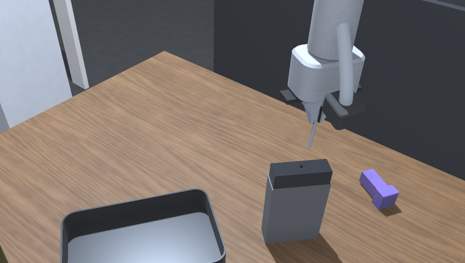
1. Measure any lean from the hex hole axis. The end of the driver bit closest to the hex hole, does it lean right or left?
It leans left.

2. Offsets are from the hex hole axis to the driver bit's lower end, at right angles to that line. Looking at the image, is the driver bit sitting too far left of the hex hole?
No

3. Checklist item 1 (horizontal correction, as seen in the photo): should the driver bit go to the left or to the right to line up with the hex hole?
Left

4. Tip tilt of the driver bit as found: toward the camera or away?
As found, the tip is tilted 15° toward the camera.

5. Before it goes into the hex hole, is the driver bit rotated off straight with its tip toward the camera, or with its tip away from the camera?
It's rotated with its tip toward the camera.

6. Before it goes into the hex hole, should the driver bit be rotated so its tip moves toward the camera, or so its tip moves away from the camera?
It should be rotated so its tip moves away from the camera.
